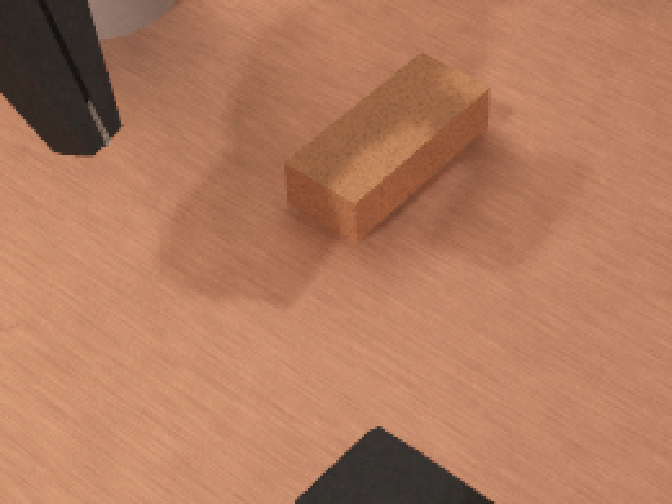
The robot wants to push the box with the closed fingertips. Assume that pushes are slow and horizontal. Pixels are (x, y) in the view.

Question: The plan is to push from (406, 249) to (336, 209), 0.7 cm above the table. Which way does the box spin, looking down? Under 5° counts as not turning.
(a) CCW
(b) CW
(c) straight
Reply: b
